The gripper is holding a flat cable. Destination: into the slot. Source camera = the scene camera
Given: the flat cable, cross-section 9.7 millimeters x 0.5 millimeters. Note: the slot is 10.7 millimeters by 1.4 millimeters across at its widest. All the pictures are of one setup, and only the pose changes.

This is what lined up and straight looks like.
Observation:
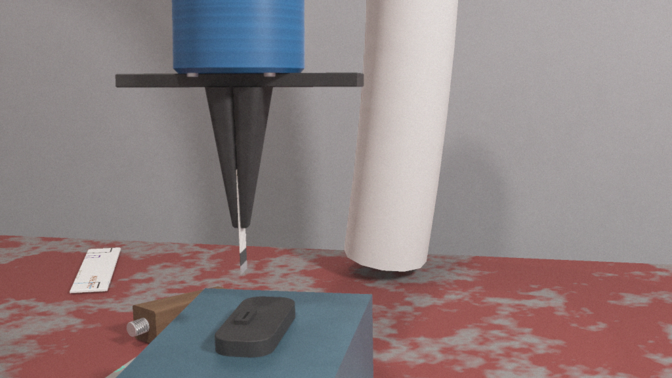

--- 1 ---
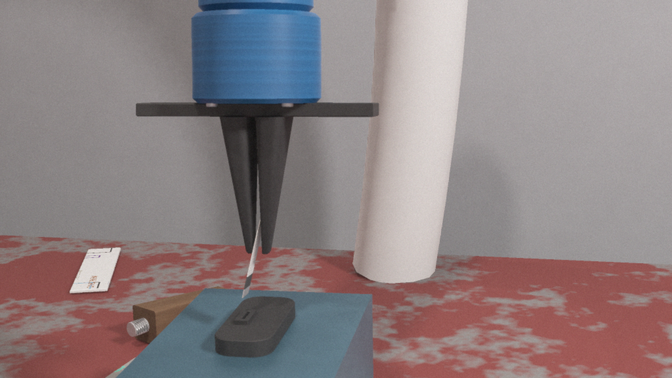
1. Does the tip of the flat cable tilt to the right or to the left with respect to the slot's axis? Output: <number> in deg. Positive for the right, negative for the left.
-15

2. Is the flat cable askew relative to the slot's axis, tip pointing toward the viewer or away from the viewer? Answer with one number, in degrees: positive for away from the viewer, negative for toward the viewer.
-2

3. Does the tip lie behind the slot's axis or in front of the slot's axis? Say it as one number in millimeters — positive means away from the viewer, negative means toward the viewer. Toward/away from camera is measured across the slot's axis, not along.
6.0

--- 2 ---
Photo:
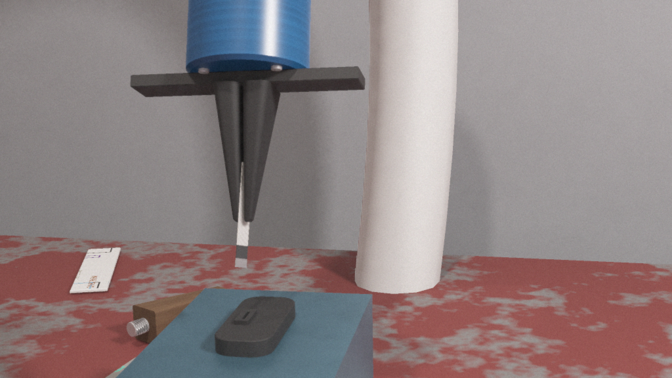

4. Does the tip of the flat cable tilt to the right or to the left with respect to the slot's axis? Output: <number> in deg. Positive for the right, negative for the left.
-6

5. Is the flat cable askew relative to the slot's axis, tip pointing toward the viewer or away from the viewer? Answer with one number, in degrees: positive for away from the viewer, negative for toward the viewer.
-18

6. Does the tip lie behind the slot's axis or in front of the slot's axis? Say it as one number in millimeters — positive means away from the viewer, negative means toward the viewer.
2.1

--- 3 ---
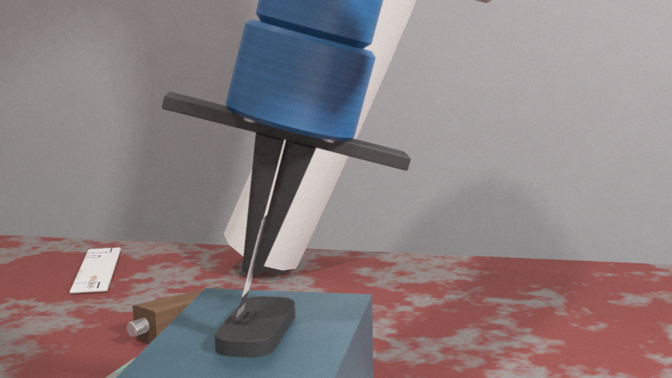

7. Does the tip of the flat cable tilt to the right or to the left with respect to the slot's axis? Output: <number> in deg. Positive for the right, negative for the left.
-16

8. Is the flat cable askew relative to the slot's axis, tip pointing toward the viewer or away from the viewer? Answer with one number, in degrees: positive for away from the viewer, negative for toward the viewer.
6

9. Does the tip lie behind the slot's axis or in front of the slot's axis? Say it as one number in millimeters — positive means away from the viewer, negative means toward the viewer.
-5.1

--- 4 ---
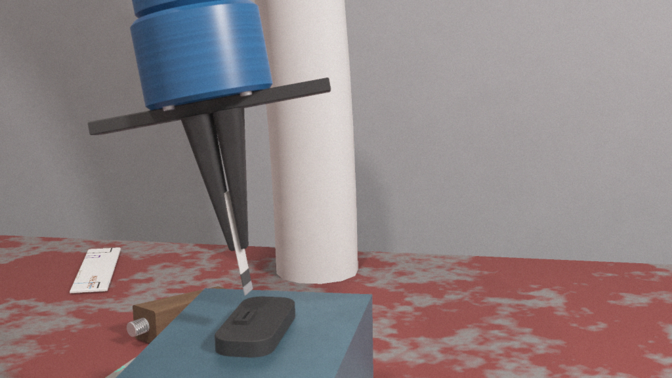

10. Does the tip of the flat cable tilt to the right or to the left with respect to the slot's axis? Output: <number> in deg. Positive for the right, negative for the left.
9

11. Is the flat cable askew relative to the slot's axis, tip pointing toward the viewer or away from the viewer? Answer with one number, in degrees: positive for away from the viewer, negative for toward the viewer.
-3

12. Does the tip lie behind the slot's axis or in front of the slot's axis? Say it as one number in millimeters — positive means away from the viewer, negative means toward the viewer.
2.3
